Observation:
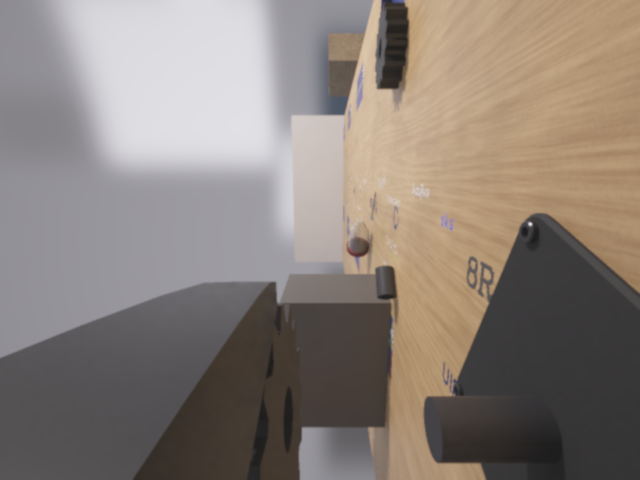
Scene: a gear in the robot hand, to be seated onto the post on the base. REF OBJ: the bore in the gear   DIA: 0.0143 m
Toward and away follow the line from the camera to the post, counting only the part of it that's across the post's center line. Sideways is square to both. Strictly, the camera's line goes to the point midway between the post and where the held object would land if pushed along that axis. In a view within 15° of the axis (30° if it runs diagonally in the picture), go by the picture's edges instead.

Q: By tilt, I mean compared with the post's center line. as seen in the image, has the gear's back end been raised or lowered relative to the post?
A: it's been lowered.
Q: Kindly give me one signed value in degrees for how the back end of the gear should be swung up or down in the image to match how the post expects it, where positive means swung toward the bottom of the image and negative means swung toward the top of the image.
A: -2°
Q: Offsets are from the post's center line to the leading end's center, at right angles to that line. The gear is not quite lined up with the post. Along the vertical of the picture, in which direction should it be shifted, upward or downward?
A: Downward
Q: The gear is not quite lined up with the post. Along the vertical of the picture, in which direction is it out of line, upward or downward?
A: Upward
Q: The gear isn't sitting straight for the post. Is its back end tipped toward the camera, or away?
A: Away
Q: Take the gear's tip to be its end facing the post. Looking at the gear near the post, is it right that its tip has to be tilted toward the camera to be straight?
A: No
